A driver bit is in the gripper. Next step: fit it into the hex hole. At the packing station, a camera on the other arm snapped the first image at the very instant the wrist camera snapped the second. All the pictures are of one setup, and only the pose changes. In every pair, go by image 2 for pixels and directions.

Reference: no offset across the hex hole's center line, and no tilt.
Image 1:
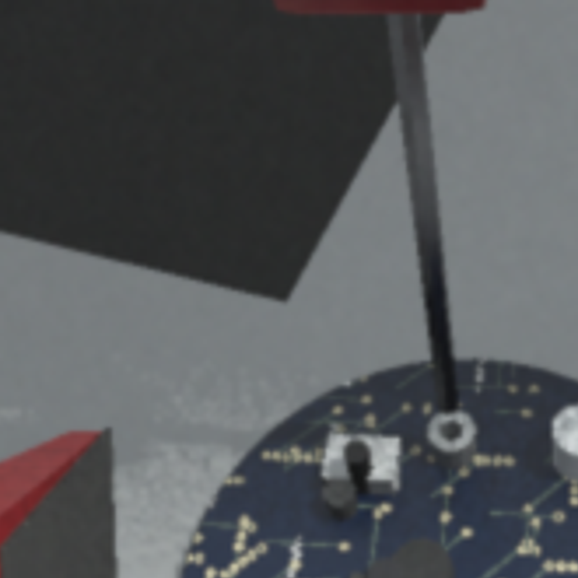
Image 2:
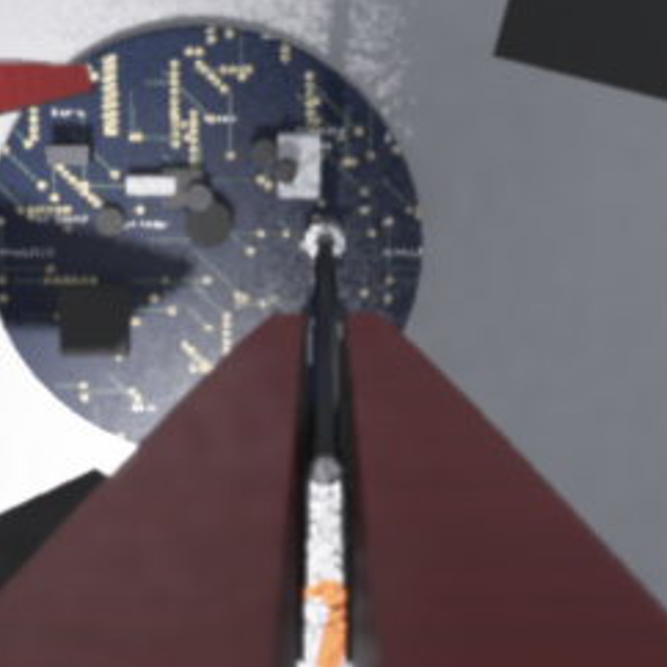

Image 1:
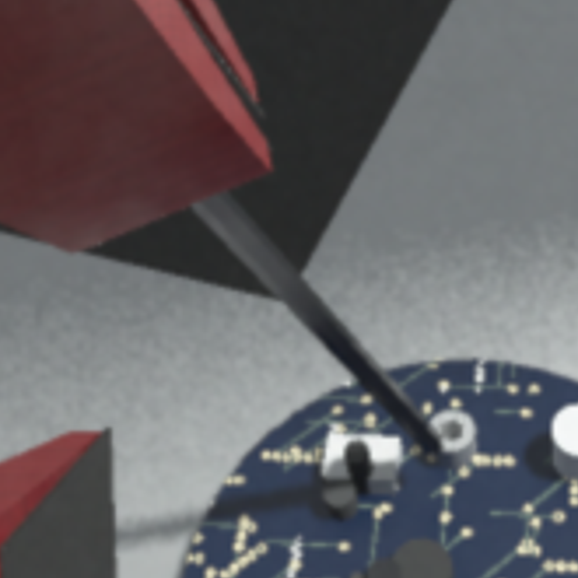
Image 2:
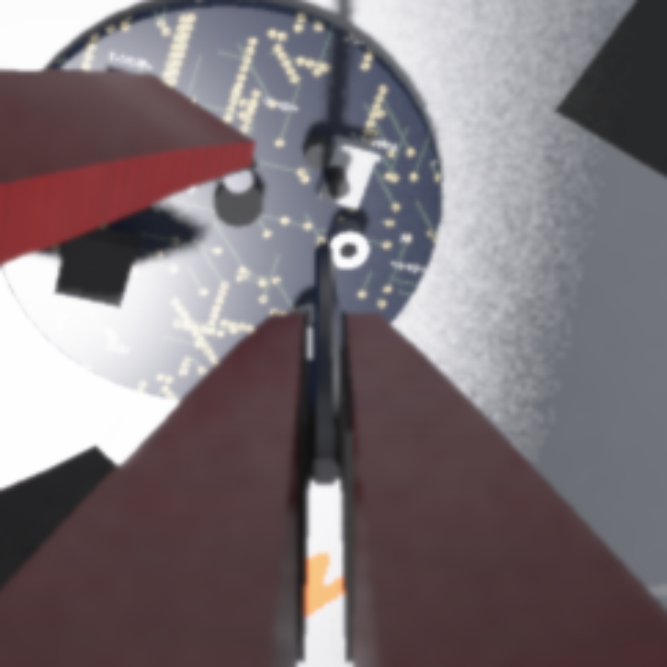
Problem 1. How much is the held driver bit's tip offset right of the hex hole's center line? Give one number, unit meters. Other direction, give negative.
-0.0035
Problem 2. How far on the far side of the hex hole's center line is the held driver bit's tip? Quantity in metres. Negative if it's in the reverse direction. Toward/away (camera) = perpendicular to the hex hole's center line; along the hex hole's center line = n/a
-0.0040
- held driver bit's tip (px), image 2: (325, 249)
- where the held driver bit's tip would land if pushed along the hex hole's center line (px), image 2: (321, 235)
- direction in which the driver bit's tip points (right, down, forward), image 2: [0.00, -0.12, 0.99]

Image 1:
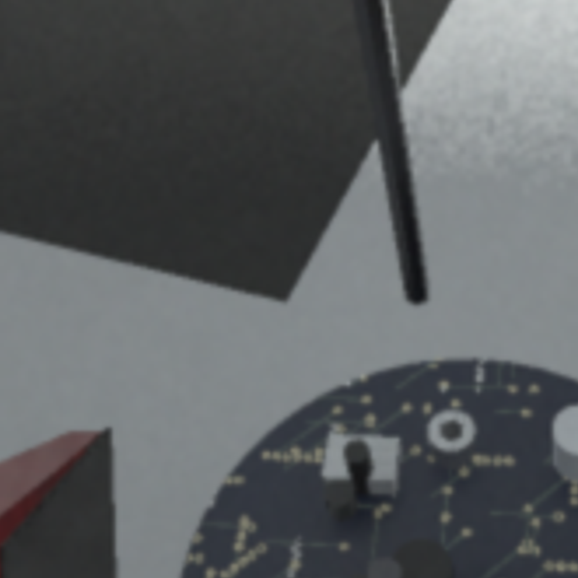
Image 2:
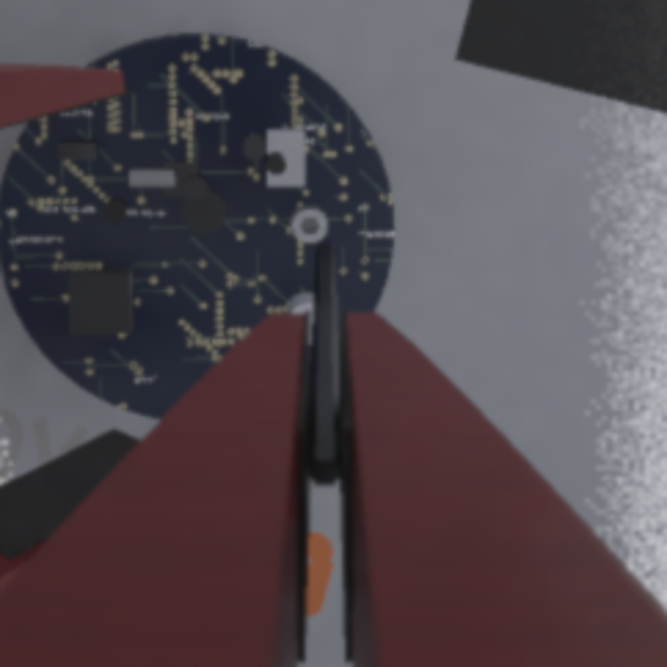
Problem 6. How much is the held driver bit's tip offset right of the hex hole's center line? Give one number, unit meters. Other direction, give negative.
+0.0006
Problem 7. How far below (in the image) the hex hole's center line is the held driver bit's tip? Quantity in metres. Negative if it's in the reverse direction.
-0.0022
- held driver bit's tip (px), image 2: (325, 249)
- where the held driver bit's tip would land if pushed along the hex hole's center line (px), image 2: (313, 213)
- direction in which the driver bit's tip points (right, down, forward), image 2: [0.00, -0.12, 0.99]

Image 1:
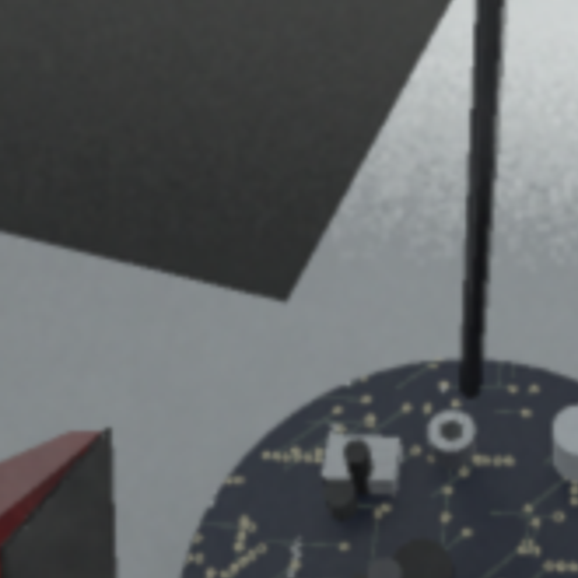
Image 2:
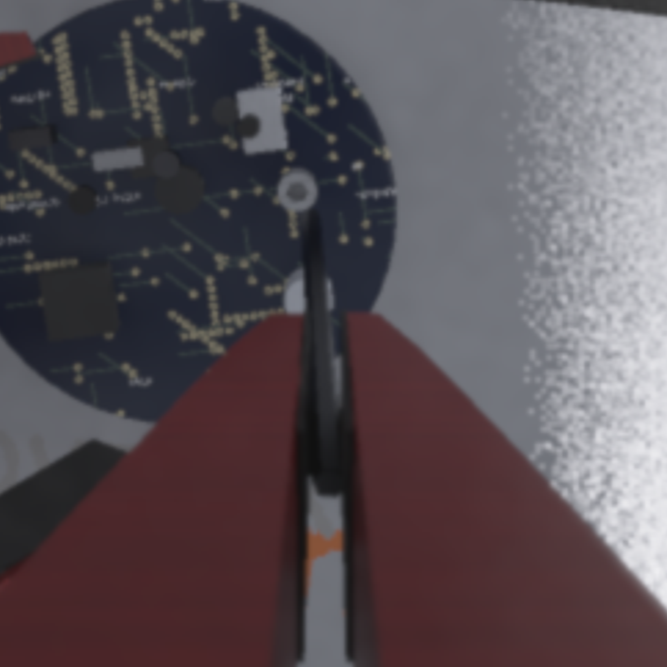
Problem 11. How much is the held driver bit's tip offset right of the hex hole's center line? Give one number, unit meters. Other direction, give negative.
+0.0021
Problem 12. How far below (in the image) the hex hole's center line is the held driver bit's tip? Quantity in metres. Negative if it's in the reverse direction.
+0.0025
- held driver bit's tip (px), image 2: (310, 216)
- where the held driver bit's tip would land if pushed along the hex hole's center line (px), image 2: (310, 208)
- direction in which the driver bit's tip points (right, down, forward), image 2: [-0.03, -0.20, 0.98]

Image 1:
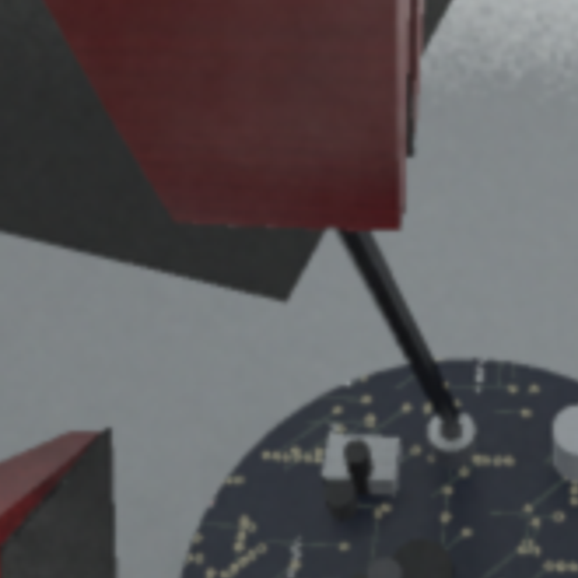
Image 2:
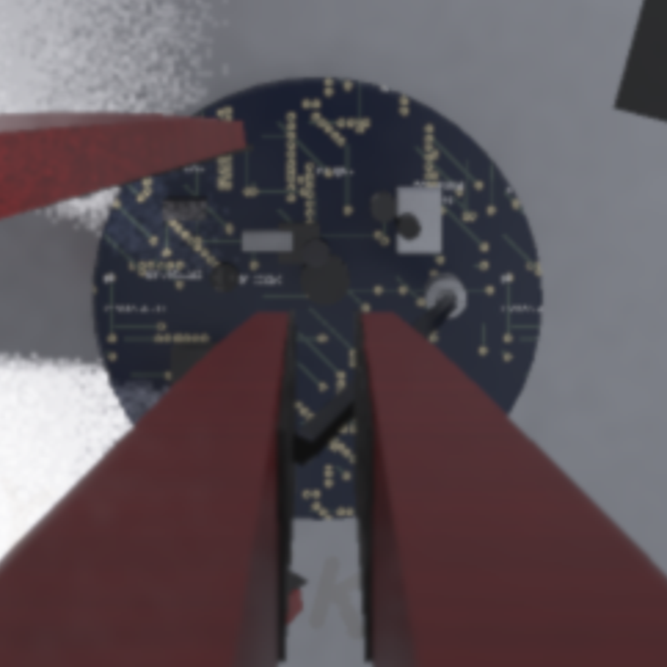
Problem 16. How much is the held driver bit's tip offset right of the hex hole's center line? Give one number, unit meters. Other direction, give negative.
-0.0001
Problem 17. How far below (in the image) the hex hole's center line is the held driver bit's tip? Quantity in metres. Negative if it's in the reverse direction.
+0.0001
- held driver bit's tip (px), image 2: (447, 304)
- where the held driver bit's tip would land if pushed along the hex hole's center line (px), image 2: (445, 299)
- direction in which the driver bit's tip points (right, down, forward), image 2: [0.26, 0.00, 0.97]

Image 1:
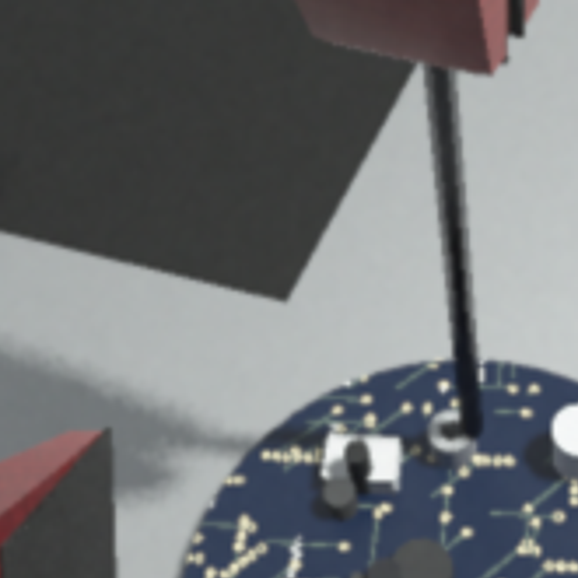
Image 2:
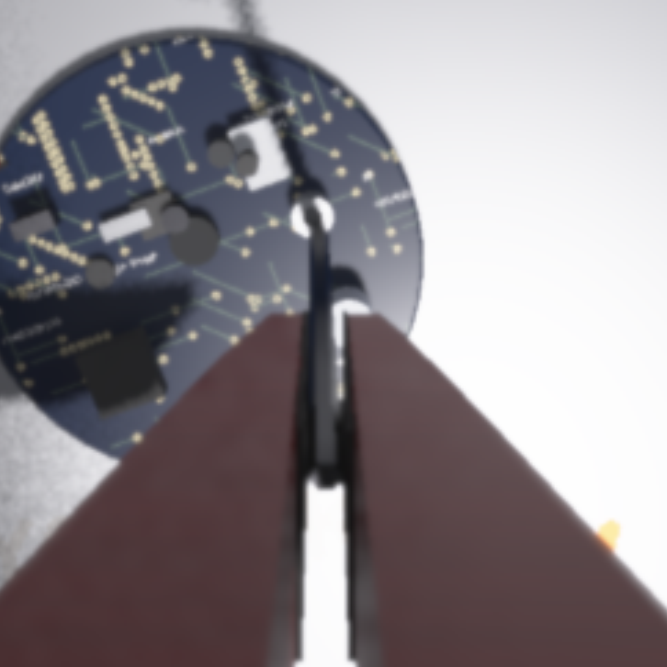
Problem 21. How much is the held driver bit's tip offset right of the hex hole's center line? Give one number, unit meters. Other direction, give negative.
+0.0009
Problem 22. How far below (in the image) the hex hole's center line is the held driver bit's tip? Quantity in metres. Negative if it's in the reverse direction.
+0.0026
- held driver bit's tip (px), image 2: (318, 234)
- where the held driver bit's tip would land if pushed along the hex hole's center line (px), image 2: (318, 234)
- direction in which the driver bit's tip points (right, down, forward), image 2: [-0.01, -0.16, 0.99]
